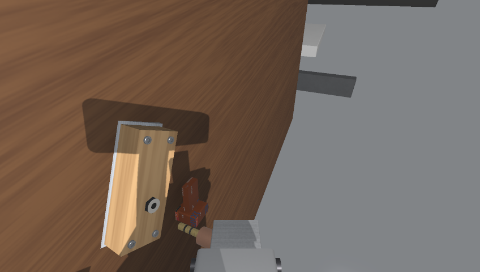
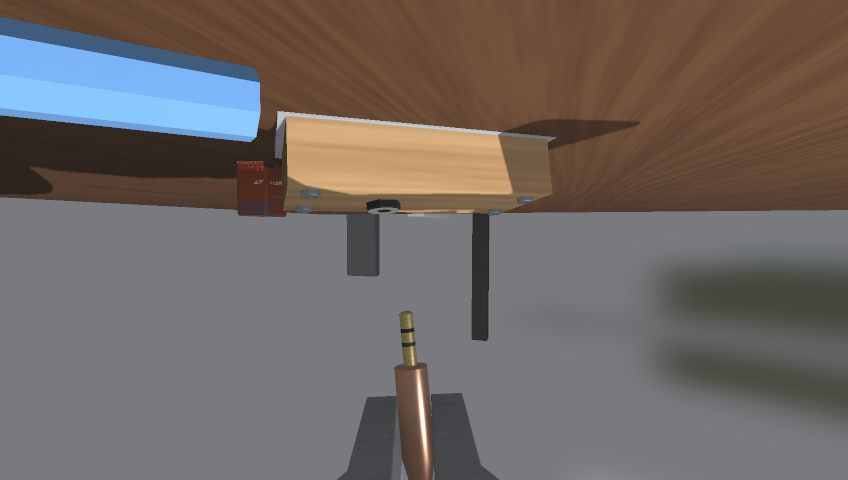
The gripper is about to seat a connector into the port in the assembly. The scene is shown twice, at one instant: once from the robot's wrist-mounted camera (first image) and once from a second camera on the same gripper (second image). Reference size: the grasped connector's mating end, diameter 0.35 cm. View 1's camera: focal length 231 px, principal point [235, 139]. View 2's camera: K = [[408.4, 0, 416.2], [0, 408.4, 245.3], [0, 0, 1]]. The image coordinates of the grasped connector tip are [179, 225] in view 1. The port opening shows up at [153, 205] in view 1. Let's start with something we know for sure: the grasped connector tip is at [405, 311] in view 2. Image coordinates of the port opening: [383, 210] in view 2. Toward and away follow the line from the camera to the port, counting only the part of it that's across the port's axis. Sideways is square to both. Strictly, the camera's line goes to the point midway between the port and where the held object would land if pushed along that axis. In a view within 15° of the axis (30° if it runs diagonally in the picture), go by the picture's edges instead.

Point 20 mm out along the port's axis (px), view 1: [178, 218]
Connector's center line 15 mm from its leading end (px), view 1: [203, 236]
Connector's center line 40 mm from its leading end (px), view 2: [419, 470]
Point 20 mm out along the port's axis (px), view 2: [387, 281]
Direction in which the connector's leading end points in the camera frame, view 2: [-0.09, -0.99, 0.06]
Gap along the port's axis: 28.2 mm
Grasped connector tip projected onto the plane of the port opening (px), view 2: [399, 204]
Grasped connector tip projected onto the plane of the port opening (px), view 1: [142, 206]
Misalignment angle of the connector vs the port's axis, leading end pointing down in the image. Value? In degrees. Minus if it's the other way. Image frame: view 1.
3.5
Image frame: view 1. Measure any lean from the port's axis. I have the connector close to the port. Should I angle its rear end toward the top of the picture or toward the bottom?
Bottom
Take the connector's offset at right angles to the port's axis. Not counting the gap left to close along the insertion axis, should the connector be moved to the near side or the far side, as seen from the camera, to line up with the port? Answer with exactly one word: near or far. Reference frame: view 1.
far
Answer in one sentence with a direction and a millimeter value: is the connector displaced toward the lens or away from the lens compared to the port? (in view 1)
It is displaced 8.0 mm toward the lens.
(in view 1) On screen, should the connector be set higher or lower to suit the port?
higher
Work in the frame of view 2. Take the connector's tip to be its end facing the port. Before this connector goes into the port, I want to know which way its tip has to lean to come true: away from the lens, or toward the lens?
Away from the lens
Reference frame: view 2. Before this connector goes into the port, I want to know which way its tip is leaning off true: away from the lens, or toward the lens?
Toward the lens
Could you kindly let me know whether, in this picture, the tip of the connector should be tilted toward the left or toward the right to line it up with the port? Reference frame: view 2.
The tip should be tilted toward the right.
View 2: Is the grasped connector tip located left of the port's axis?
No
